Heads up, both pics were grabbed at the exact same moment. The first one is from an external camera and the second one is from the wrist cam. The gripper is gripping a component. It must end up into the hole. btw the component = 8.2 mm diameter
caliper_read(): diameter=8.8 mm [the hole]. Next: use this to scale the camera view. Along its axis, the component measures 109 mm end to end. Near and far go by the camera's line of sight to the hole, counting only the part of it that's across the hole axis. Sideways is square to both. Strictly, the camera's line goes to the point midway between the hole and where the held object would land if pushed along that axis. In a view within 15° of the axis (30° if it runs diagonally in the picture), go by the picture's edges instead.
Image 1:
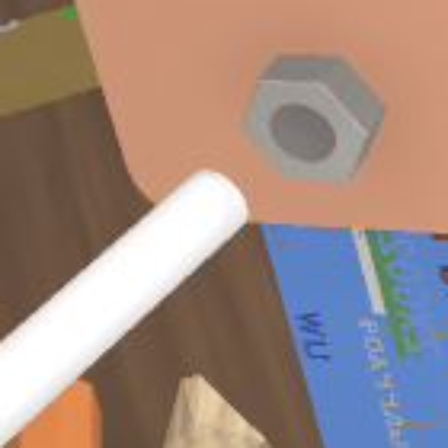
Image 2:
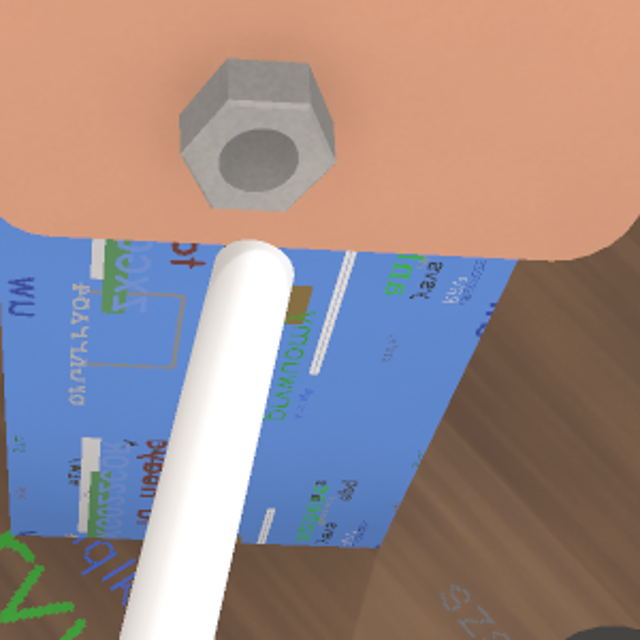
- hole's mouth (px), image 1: [302, 133]
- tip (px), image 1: [218, 199]
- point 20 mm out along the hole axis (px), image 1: [229, 233]
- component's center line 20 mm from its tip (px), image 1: [102, 303]
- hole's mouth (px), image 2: [258, 161]
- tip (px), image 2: [253, 271]
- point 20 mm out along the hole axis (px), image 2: [264, 310]
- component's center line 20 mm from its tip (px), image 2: [216, 430]
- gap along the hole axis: 17.9 mm
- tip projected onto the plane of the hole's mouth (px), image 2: [248, 136]
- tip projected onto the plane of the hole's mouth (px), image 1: [284, 111]

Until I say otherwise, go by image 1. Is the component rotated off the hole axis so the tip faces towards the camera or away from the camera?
towards

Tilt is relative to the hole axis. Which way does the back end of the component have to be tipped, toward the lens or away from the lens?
Toward the lens

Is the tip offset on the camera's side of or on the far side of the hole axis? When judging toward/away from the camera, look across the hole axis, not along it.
camera's side

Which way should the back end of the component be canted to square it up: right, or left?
It should be canted right.

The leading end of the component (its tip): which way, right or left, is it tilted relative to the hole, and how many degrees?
Right, 9.6°

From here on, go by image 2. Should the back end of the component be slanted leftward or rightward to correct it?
It should be slanted rightward.

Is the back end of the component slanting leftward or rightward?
It slants leftward.
